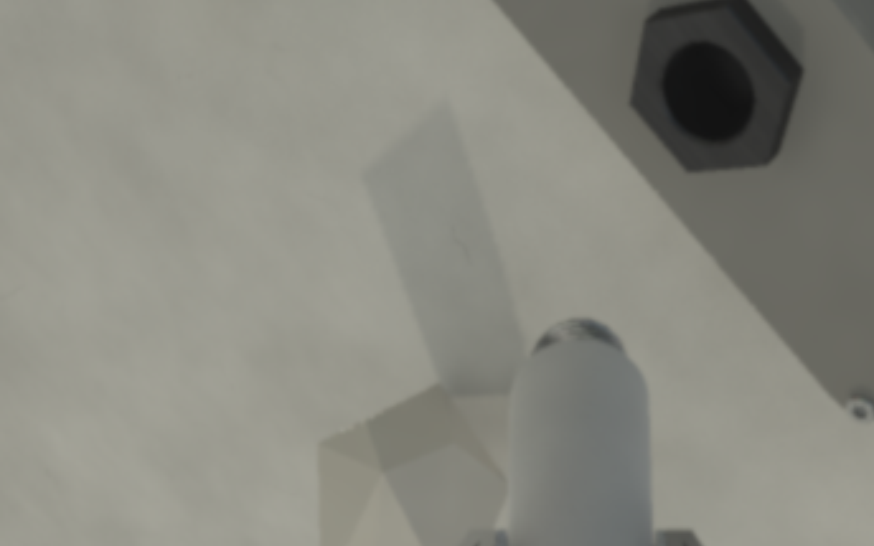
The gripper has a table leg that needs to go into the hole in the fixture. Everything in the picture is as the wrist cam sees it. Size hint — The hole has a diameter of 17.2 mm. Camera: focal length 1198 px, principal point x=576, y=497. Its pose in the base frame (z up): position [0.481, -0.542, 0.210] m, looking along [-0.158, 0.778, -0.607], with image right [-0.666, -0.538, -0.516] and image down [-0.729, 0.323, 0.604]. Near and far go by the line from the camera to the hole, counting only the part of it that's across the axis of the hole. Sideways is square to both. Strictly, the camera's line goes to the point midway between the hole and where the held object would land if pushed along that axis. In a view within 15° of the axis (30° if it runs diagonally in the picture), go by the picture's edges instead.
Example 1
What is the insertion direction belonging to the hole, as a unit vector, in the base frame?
[0.00, 0.00, -1.00]

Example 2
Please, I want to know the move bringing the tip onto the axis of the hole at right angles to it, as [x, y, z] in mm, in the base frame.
[18.1, -18.0, 0.0]

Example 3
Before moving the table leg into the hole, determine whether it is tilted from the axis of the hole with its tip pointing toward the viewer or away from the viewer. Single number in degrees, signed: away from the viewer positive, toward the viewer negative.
+32

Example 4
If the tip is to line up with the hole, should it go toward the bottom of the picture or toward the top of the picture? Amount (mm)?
17.3 mm up

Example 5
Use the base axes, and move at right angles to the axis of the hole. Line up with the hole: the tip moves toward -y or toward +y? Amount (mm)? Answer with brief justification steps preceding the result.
Move toward the bottom of the picture ≈ -17.3 mm, along [-1.00, -0.04, 0.00]
Move away from the viewer ≈ -18.8 mm, along [-0.04, 1.00, 0.00]
y: -17.3 × -0.04 + -18.8 × 1.0 = -18.1 mm
Answer: 18.1 mm -y

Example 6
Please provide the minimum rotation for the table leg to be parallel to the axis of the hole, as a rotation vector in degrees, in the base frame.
[-32, 13, 0]

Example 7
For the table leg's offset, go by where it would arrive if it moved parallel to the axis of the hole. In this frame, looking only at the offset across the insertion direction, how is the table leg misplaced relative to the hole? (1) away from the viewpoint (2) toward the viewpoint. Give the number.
1

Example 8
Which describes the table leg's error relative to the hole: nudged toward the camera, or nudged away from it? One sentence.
It's nudged away from the camera.

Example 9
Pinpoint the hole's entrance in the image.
x=705, y=94

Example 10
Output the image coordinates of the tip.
x=579, y=363

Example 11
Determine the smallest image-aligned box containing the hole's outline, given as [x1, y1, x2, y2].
[660, 44, 751, 143]

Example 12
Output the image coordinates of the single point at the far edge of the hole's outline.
x=676, y=125

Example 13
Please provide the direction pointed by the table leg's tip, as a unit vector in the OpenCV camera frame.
[0.00, -0.49, 0.87]

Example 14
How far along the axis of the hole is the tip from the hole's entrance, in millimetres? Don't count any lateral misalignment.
45.7 mm

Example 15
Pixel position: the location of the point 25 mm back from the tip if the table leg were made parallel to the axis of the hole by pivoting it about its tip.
x=492, y=454

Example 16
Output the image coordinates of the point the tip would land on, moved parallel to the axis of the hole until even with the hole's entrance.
x=708, y=229

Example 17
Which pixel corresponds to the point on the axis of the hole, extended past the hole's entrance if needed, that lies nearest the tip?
x=563, y=219

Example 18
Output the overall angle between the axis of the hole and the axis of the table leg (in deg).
34
